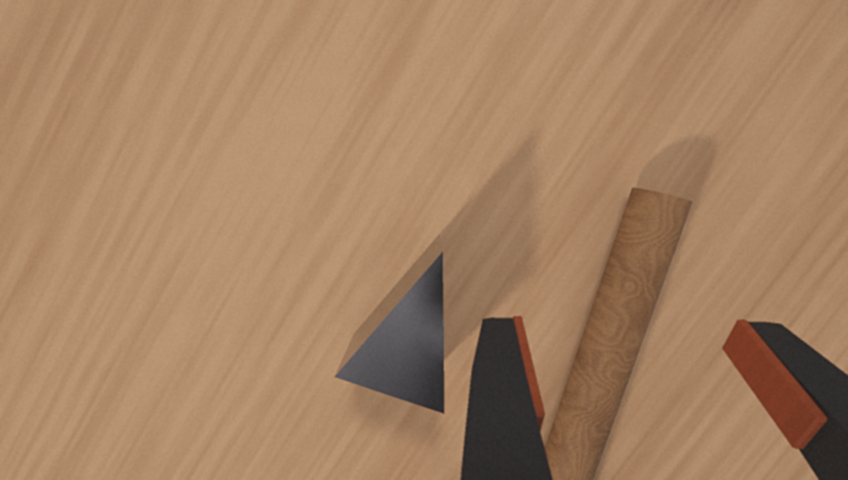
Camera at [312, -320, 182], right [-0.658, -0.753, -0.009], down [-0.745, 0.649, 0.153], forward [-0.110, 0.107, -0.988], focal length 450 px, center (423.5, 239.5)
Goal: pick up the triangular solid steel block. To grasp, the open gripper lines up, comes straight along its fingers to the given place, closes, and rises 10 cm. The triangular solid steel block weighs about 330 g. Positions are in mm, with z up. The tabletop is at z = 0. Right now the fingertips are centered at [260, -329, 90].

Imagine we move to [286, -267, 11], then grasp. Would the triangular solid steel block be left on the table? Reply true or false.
true

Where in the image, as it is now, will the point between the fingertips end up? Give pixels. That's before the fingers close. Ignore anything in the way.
[370, 310]
